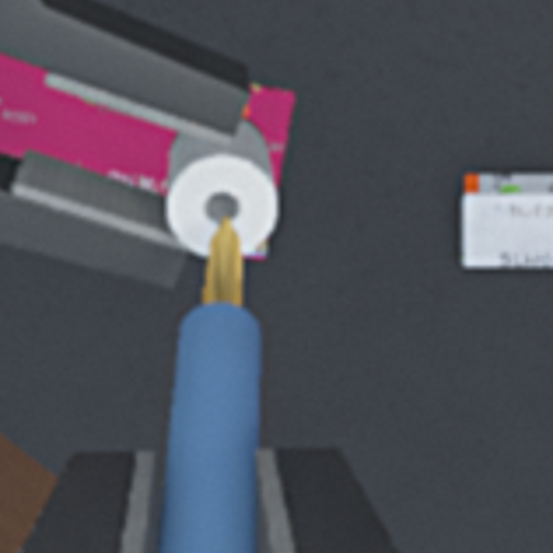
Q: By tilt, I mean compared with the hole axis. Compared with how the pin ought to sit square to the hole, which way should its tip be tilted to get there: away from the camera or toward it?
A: Away from the camera
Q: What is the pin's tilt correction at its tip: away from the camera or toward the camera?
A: The tip needs 8° away from the camera.
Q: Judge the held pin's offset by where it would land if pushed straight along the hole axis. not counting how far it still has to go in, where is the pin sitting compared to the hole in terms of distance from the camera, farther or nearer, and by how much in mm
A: farther, 1.2 mm
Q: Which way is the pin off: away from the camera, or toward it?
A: away
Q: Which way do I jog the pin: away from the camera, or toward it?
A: toward
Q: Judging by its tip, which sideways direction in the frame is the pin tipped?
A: Right
